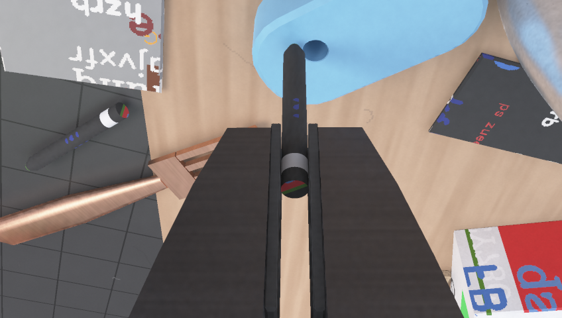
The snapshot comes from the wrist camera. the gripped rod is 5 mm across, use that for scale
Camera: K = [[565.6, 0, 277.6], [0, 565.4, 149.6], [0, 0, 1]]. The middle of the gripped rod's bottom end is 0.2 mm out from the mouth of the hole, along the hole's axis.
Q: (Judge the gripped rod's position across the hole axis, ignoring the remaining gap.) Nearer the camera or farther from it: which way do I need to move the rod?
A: Farther from it.
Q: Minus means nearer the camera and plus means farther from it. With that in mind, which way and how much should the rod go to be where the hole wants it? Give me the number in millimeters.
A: +1.2 mm
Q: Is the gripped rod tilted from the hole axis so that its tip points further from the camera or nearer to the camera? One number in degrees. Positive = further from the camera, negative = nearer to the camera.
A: 0
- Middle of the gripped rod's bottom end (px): (294,48)
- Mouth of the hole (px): (315,51)
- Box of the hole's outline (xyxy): [302, 40, 328, 61]
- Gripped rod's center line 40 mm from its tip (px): (294,177)
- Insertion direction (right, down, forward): [0.02, -0.72, 0.70]
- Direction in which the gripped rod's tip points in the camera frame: [0.02, -0.72, 0.70]
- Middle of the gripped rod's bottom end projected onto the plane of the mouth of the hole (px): (294,47)
